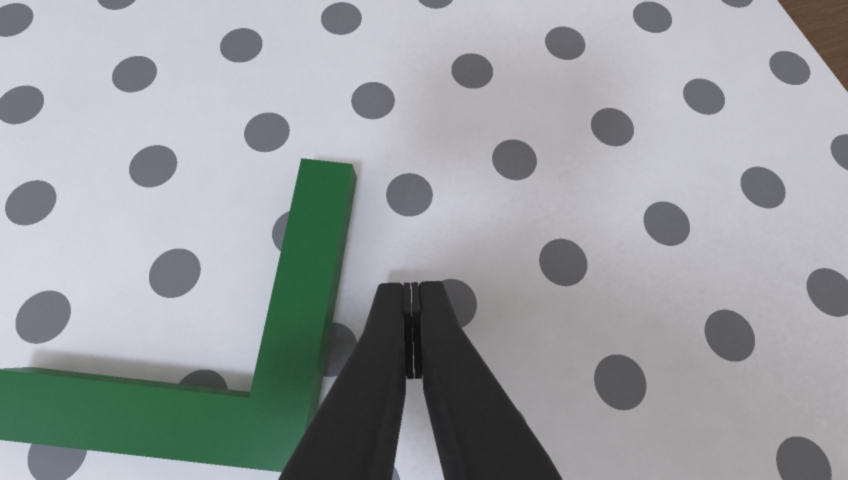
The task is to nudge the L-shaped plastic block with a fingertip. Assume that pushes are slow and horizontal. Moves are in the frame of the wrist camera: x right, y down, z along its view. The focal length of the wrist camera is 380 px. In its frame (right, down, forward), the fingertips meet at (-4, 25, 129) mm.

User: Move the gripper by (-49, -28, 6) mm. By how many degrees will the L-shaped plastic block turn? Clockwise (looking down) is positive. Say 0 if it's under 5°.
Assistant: -27
